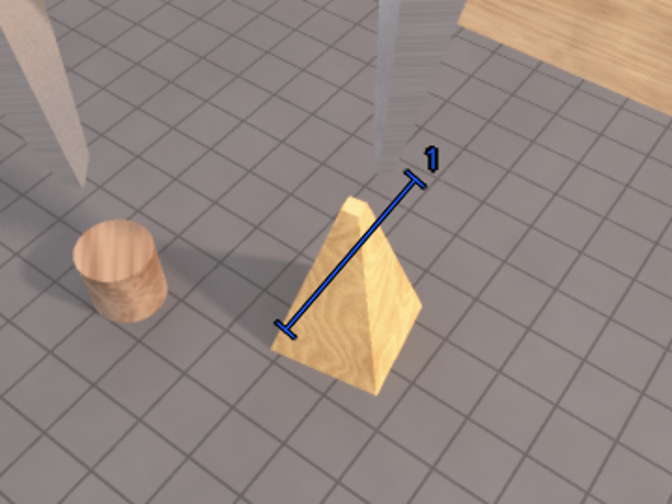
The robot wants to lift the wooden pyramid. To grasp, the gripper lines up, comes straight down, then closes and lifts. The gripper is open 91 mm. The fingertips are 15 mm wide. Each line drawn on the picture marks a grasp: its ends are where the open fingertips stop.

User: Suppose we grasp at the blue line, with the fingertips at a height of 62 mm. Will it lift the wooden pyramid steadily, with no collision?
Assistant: Yes
